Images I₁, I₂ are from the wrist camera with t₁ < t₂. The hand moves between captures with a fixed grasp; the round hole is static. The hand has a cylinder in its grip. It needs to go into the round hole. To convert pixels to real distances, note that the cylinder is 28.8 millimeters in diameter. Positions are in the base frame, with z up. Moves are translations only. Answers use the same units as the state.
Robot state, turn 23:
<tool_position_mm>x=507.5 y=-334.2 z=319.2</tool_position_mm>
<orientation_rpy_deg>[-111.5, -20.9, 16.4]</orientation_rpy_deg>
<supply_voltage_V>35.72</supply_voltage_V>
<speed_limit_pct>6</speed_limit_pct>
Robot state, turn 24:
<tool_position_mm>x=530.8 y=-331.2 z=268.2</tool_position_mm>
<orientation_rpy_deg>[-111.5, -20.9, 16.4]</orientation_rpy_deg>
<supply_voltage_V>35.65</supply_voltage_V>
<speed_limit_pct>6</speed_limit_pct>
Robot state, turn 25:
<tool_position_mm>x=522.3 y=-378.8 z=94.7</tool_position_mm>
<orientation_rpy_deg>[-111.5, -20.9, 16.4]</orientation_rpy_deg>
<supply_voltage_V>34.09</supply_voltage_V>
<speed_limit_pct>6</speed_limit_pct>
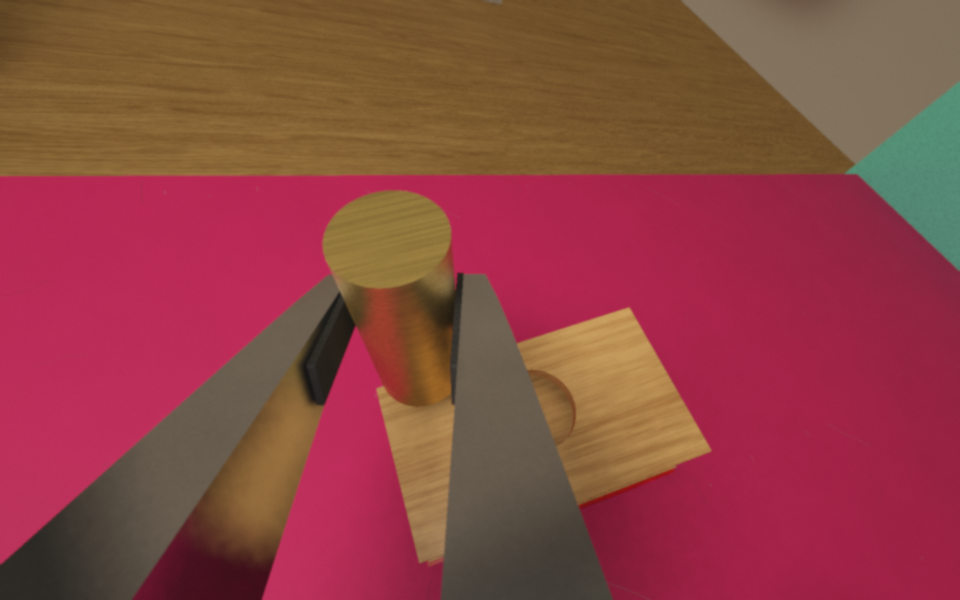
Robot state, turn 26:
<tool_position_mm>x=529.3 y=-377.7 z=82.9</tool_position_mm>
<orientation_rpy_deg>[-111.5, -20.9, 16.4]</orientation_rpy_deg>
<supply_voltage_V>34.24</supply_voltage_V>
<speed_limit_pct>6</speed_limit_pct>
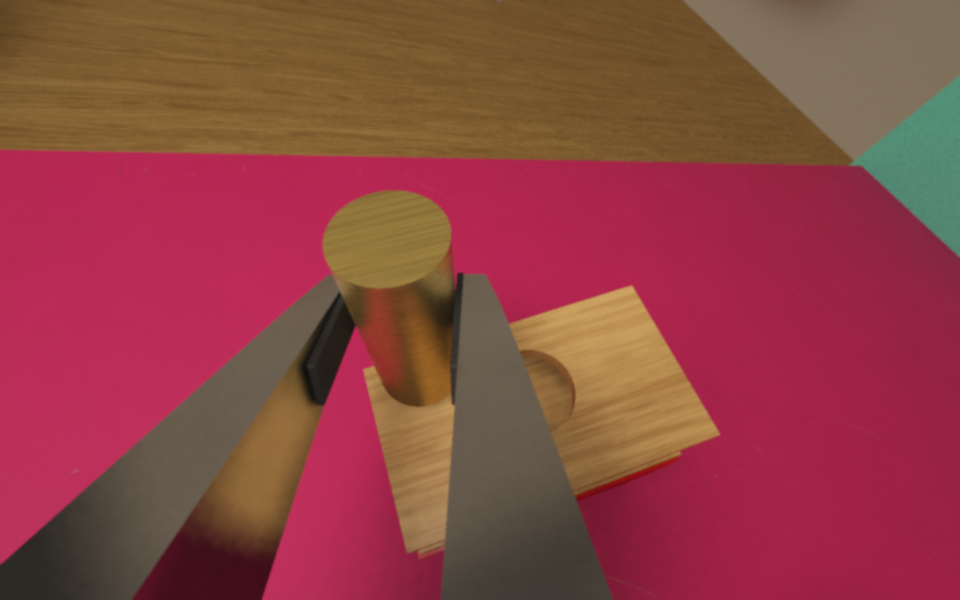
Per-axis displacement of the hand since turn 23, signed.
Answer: x=21.8 y=-43.5 z=-236.3
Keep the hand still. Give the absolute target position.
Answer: x=529.3 y=-377.7 z=82.9
